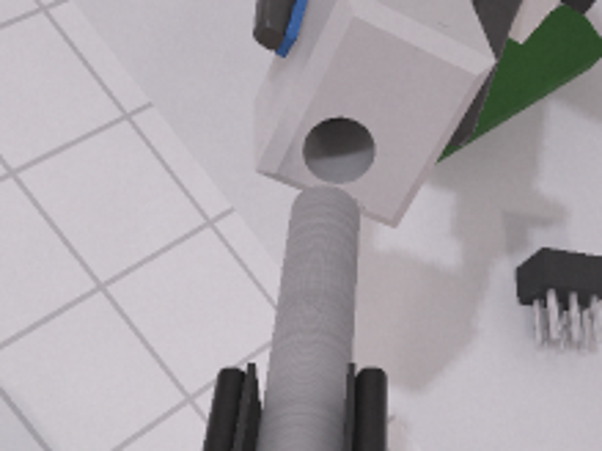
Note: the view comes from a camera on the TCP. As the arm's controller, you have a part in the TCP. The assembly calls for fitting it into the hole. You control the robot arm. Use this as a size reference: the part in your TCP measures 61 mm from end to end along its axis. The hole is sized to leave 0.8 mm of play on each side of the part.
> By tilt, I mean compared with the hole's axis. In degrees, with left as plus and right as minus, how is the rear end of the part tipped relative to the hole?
+6°

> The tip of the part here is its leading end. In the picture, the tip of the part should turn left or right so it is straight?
left

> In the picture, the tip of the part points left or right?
right

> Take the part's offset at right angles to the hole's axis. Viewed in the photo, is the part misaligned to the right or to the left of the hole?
Left

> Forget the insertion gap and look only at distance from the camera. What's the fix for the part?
Move it away from the camera.

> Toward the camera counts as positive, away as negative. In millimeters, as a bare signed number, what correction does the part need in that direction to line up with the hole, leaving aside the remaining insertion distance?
-1.4

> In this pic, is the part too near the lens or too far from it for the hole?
Too near
